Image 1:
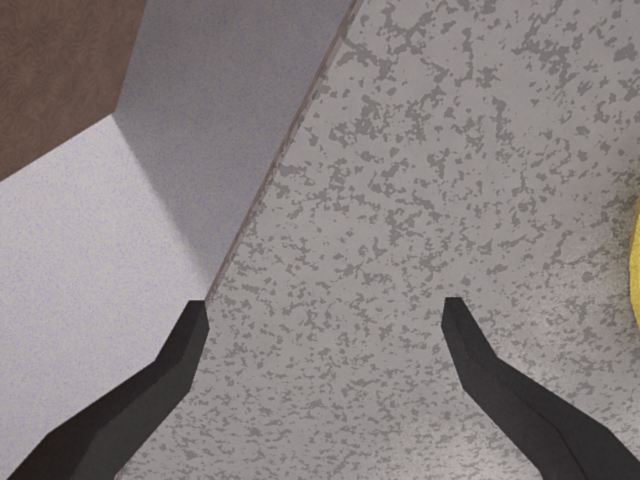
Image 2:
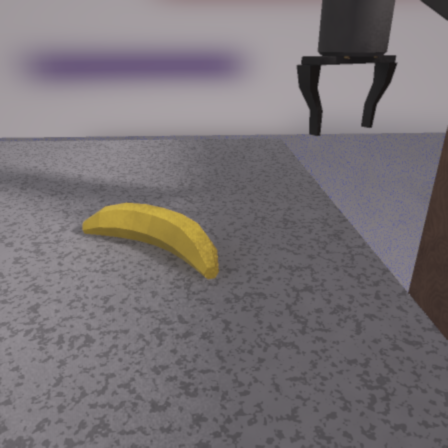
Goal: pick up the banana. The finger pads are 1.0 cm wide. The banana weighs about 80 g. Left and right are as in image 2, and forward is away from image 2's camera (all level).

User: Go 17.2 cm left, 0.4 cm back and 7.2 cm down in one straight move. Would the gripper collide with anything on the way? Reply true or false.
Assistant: true
